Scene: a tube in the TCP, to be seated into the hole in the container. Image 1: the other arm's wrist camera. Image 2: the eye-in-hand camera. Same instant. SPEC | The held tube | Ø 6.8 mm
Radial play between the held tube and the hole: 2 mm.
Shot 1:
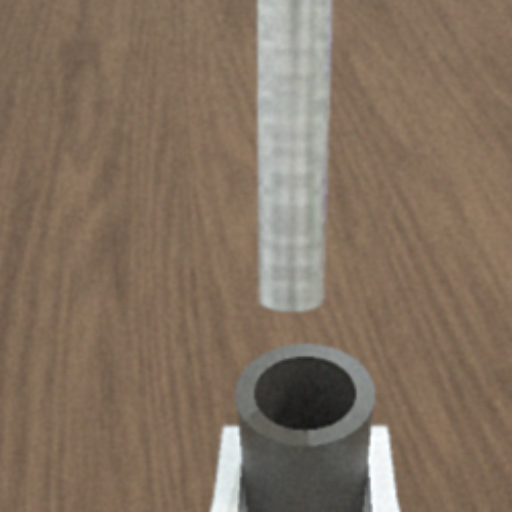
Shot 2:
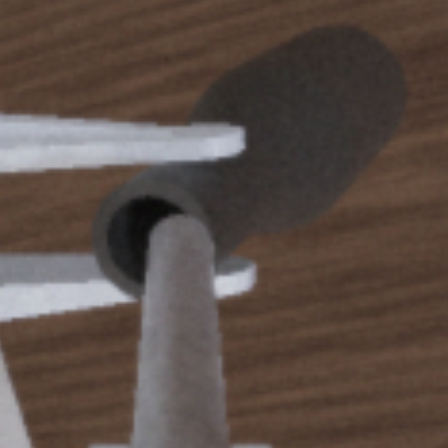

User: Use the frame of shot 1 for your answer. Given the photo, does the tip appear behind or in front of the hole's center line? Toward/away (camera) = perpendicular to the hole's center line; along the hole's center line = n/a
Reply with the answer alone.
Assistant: Behind
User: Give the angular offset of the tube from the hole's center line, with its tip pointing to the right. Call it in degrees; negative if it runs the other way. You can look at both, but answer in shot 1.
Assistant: -1
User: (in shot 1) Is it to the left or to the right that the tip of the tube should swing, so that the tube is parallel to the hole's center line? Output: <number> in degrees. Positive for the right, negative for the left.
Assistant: 1
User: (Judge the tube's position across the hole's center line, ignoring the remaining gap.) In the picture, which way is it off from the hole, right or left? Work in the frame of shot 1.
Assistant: left
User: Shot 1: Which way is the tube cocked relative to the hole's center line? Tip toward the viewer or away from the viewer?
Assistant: Toward
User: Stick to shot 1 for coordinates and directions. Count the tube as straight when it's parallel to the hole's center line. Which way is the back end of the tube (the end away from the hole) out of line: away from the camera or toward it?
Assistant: Away from the camera
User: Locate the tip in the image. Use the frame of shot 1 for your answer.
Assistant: (291, 298)
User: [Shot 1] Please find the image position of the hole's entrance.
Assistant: (305, 391)
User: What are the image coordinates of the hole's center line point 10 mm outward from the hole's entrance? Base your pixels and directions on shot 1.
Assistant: (305, 319)
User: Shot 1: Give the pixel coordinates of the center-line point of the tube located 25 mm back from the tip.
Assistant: (294, 53)
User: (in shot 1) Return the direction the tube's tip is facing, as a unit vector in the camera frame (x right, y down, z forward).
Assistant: [-0.02, 0.85, 0.52]
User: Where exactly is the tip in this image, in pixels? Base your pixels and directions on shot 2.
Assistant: (180, 245)
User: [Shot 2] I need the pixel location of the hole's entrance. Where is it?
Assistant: (151, 241)
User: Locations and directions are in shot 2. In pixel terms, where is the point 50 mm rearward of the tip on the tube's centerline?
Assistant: (180, 411)
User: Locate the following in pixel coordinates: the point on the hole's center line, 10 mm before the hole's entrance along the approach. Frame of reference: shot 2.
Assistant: (123, 264)
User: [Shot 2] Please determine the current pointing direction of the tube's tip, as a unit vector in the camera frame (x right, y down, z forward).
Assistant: [0.00, -0.40, 0.92]
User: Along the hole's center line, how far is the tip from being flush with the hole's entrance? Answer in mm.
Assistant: 7.8 mm
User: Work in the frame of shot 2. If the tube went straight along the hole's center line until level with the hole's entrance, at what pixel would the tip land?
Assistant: (199, 228)
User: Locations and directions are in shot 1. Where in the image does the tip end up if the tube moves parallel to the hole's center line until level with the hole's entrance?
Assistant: (292, 353)
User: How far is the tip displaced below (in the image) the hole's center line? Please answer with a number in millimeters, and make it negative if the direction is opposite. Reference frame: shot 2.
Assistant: -2.0
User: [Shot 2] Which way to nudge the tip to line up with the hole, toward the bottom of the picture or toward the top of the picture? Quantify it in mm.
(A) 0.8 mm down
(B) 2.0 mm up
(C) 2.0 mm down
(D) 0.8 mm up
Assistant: C
